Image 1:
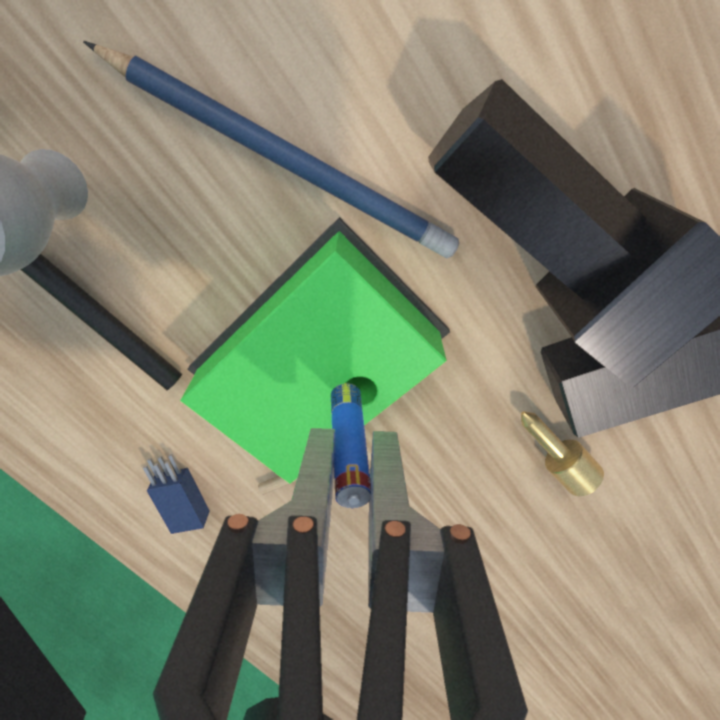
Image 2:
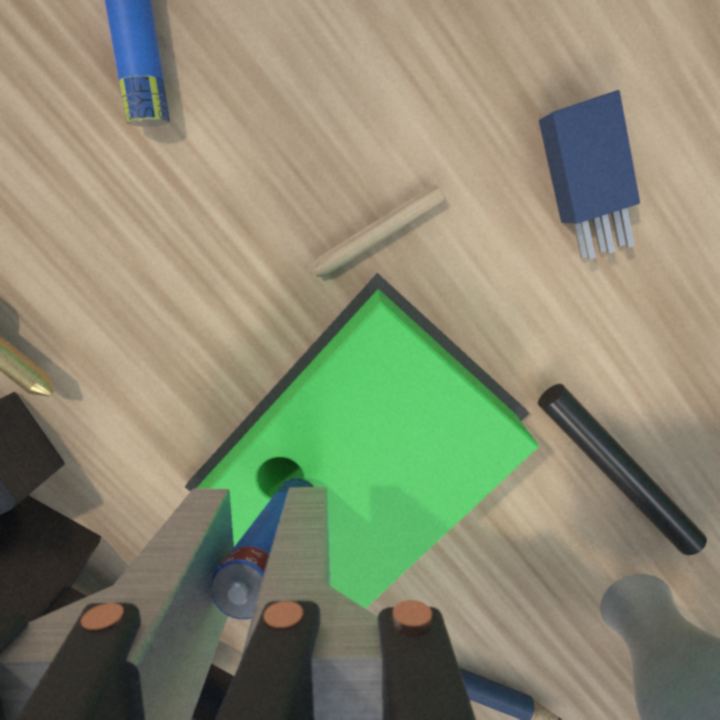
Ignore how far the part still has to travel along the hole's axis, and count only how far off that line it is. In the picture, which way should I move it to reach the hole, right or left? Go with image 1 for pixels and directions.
right
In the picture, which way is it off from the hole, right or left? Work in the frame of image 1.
left
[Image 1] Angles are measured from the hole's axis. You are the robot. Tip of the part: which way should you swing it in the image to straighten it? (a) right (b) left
a
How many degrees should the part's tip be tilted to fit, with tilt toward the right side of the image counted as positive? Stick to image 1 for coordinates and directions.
6°
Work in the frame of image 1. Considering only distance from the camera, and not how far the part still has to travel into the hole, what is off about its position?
It is too close to the camera
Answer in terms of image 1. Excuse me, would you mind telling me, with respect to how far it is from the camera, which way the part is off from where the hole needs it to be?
Too near the camera
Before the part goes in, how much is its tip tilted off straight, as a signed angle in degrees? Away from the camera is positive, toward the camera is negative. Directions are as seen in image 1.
-9°
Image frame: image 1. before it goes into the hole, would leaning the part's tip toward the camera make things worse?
yes
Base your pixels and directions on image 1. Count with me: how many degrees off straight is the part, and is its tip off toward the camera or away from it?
9 degrees, toward the camera.
